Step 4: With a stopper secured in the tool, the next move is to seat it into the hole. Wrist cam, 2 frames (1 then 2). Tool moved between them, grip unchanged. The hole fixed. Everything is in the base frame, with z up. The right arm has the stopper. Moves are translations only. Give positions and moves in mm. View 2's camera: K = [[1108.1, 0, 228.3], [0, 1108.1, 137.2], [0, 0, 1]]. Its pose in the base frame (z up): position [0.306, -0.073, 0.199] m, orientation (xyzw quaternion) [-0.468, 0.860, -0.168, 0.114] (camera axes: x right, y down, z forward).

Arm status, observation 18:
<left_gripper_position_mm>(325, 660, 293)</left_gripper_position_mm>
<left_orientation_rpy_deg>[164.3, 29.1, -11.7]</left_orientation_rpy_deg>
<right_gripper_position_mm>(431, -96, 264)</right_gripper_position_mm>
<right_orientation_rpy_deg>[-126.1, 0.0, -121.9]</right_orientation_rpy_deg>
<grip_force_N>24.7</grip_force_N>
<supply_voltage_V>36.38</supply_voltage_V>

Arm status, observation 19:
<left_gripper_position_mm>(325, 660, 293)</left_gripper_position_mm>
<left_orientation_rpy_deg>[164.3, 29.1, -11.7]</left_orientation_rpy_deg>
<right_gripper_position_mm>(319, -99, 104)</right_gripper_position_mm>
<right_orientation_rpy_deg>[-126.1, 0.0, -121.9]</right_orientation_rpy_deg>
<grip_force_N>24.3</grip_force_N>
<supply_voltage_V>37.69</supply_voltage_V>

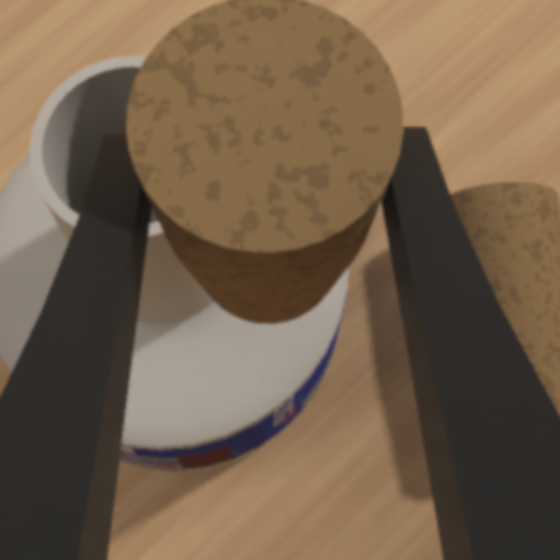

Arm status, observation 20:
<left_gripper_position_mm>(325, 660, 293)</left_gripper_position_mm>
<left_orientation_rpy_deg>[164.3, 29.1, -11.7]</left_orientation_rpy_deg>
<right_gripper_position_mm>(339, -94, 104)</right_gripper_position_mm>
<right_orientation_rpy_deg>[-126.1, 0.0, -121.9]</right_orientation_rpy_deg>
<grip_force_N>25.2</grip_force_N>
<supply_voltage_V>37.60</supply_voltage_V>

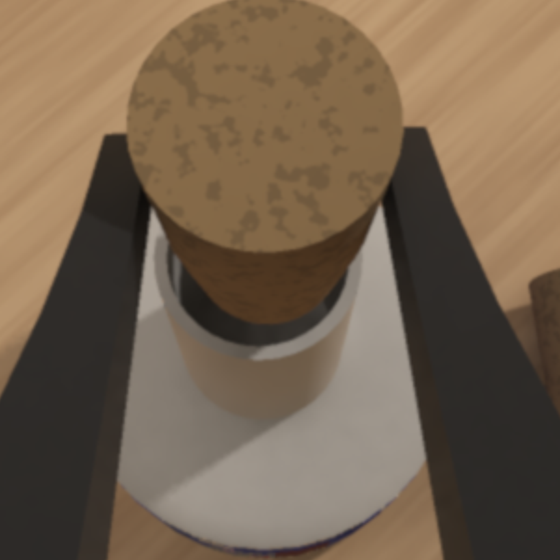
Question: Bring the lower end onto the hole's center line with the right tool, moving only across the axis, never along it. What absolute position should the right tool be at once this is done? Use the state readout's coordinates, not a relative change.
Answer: (340, -93, 104)
